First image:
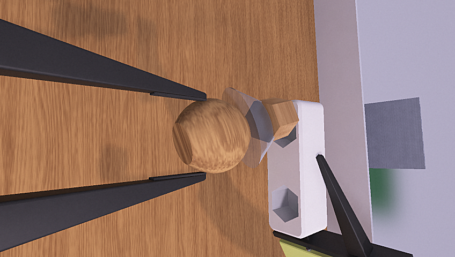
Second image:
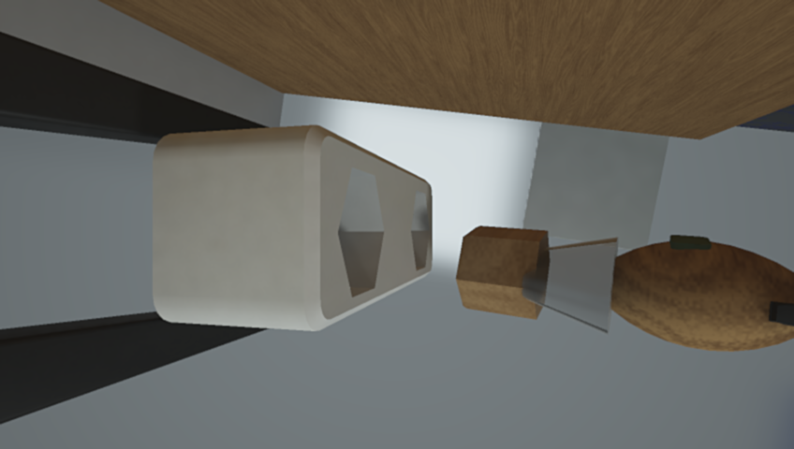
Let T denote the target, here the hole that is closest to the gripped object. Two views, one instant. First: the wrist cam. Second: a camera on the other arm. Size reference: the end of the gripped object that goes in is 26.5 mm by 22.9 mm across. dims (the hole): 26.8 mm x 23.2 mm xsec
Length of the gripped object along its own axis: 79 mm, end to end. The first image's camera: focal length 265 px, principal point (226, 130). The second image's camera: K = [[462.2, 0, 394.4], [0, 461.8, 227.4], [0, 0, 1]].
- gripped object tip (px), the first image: (282, 116)
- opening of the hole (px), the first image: (282, 129)
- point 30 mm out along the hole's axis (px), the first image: (252, 129)
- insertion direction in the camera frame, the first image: [0.78, 0.01, 0.63]
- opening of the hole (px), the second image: (421, 230)
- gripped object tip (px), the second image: (469, 265)
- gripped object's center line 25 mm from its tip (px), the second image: (553, 275)
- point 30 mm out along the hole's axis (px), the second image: (524, 230)
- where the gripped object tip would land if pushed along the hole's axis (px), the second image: (426, 264)
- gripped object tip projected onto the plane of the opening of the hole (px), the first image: (294, 116)

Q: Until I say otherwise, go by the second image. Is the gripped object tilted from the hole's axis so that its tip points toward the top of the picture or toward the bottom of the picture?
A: up

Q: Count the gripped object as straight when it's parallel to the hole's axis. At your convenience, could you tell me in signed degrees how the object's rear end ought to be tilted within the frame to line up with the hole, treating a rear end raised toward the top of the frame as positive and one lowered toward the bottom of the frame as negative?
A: +5°

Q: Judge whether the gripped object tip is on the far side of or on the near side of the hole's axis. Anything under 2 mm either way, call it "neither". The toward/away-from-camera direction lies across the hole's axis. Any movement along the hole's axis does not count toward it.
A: far side

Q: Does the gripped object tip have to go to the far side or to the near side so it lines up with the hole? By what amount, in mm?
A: near side, 9 mm

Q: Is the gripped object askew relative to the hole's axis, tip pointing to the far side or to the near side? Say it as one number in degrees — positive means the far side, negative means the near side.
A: 12

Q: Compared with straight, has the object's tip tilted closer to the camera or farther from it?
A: Farther from the camera.

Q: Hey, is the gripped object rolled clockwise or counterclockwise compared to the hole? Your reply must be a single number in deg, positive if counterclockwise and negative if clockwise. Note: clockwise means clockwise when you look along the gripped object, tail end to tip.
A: 13

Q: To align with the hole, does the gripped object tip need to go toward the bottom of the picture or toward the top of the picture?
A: up

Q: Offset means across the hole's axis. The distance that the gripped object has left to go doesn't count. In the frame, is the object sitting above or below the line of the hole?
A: Below
